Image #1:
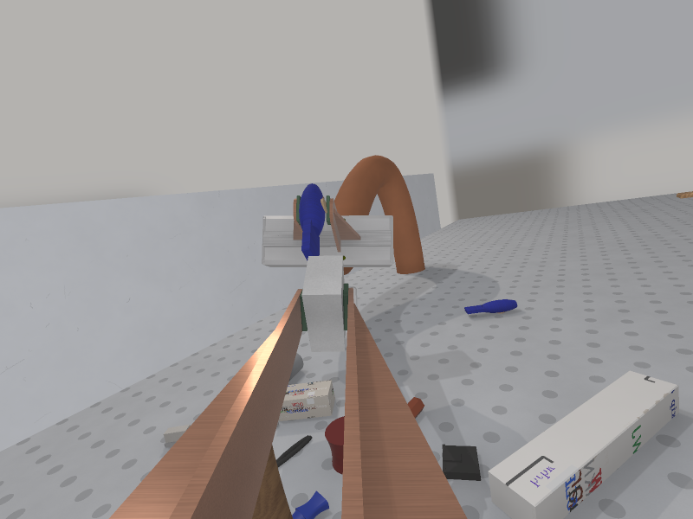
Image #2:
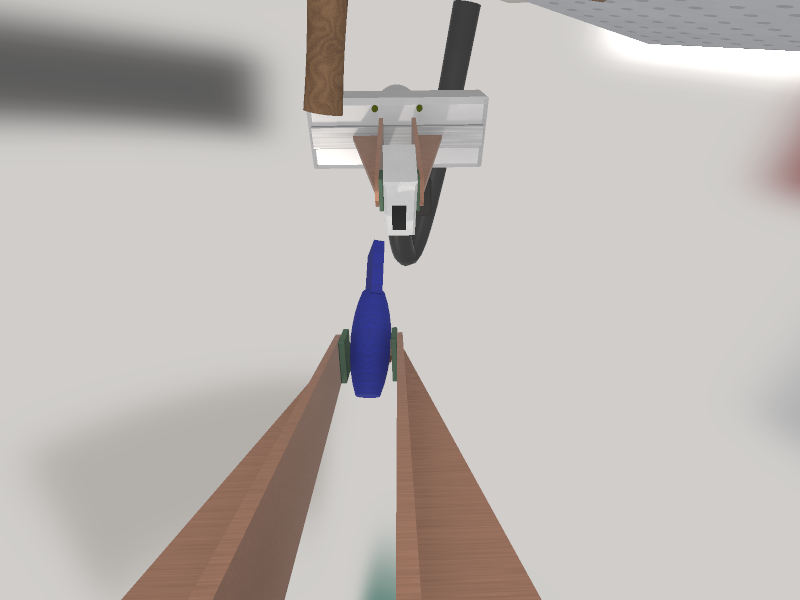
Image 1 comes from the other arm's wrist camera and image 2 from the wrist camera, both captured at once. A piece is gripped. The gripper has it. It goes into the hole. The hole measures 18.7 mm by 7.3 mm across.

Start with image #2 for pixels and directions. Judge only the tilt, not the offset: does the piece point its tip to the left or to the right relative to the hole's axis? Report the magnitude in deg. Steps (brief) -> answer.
Tip at (375, 248)
50 mm back along its center line: (370, 351)
If it were straight, that would be at (375, 346)
The difference has a component of 6.4 px to the left
At about 2.41 px/mm, that's 6.4 / 2.41 = 2.7 mm
Its rear end leans asin(2.7 / 50) = 3° that way, so its tip points to the right
Answer: right, 3°
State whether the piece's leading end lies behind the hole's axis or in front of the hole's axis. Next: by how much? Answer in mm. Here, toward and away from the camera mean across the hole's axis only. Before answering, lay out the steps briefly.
Tip at (375, 248), hole at (399, 218)
Gap along the axis ≈ 25.9 mm
Pushed straight in, it lands at (375, 207)
Its miss has a component of 10.7 px toward the viewer
Scale that way ≈ 1.36 px/mm
Offset = 10.7 / 1.36 = 7.9 mm
Answer: in front, 7.9 mm
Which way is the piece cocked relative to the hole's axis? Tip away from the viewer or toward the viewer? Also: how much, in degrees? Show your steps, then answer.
If it were straight, the piece would be seen about 52° from end-on
It's seen about 61° from end-on
Its rear end leans 61 - 52 = 9° away from the viewer, so its tip points toward the viewer
Answer: toward, 9°
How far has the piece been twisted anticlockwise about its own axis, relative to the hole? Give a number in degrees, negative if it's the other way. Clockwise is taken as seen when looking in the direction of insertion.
-14
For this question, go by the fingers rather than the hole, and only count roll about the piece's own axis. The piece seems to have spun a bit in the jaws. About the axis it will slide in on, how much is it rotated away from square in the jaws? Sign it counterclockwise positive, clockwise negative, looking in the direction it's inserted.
-15°
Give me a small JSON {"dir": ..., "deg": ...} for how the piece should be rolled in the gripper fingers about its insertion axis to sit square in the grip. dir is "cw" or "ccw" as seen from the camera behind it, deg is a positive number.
{"dir": "ccw", "deg": 15}
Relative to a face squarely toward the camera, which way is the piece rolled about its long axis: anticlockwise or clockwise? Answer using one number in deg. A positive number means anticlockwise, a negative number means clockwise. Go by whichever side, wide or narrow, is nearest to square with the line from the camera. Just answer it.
-9
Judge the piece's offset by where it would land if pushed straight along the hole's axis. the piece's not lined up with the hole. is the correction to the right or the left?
to the right
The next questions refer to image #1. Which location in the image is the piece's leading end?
(310, 259)
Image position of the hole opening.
(326, 277)
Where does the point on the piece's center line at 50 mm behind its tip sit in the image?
(312, 206)
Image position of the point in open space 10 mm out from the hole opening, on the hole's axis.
(327, 265)
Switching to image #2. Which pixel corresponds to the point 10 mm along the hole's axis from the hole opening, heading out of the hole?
(399, 232)
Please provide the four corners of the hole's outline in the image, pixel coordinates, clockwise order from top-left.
(391, 205), (406, 205), (405, 229), (392, 230)
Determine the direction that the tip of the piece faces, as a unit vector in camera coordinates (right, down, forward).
[0.03, -0.93, 0.37]
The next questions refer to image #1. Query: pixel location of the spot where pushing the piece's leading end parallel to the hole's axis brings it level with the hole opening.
(305, 289)
